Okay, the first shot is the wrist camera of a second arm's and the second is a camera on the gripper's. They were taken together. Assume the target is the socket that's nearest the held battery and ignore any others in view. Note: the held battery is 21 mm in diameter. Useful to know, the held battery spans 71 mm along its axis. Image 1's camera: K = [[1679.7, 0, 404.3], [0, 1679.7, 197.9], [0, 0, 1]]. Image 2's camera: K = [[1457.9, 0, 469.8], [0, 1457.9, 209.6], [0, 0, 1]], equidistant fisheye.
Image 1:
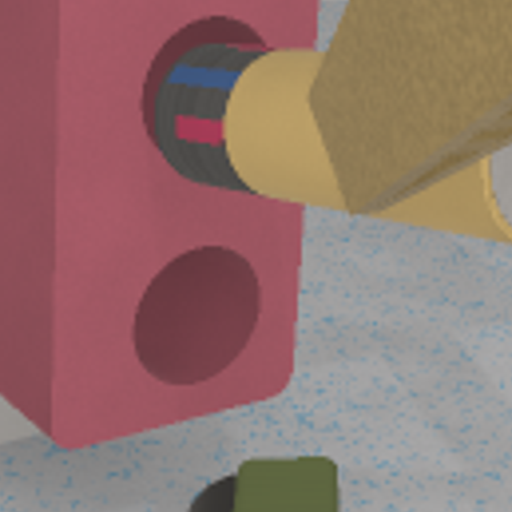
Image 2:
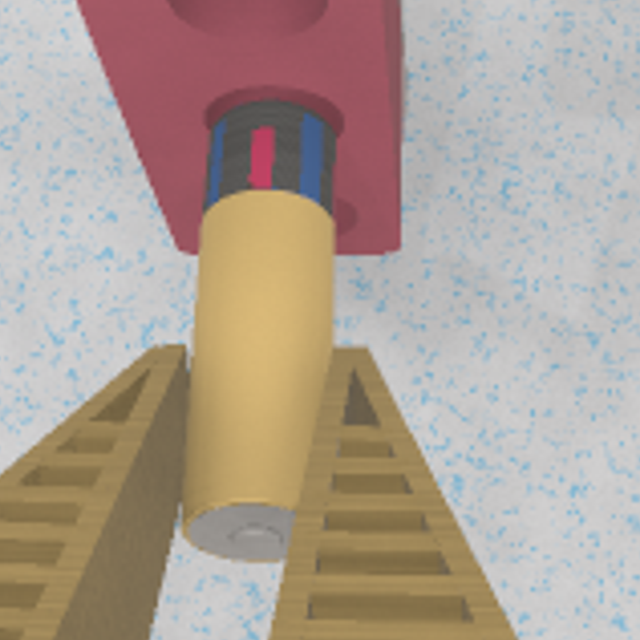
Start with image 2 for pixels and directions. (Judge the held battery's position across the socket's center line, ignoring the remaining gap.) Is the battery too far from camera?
Yes
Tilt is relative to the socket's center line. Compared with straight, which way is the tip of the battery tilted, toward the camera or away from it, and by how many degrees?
Away from the camera, 11°
